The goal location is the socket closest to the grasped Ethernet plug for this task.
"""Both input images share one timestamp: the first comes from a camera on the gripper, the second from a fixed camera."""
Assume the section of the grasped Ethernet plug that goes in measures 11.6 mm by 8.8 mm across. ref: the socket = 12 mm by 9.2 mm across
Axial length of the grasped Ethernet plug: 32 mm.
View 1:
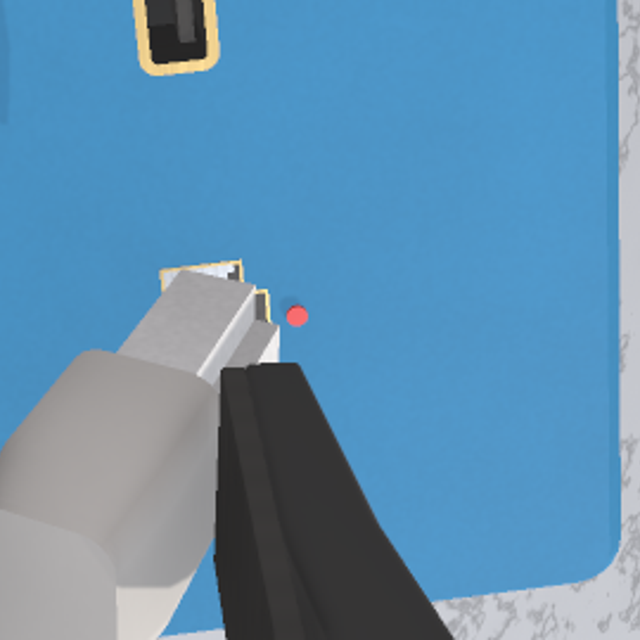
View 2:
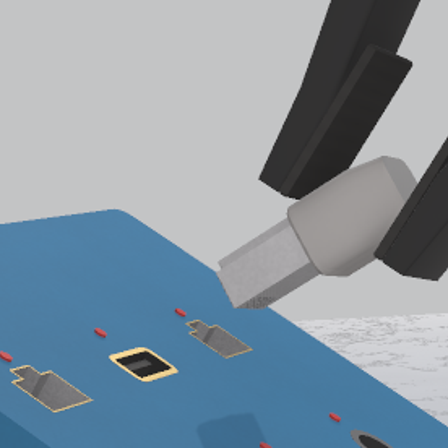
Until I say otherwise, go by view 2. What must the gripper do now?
Swing the grasped Ethernet plug's rear end 26.3° to the left and 6.7° away from the viewer, pivoting on its leading end. Turn it 6.2° anticlockwise, as seen from its rear end. Shift the grasped Ethernet plug 2 mm to the right and 4 mm away from the viewer. Then guide it straight in.
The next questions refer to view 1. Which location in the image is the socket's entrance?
(206, 325)
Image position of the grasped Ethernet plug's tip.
(218, 334)
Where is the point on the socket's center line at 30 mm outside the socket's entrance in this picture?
(250, 537)
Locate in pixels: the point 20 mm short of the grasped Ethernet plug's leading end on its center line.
(121, 480)
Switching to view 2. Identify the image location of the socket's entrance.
(221, 341)
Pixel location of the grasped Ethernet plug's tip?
(238, 291)
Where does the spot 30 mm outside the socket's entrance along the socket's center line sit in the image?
(312, 184)
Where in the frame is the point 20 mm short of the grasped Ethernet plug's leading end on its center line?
(341, 227)
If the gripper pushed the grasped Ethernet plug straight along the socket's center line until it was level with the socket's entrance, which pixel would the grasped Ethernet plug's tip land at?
(208, 343)
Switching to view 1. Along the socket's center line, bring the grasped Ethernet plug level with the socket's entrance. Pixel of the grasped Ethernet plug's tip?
(206, 279)
